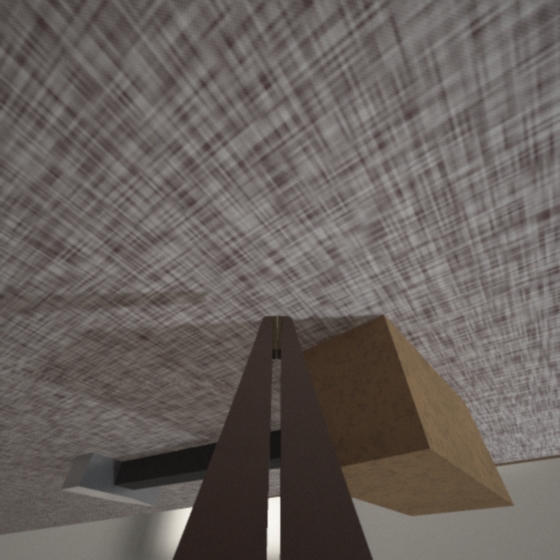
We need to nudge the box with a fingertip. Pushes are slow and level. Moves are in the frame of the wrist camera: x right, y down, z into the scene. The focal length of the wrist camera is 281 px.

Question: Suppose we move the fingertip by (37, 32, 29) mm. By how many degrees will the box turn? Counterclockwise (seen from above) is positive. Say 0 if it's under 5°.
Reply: 0
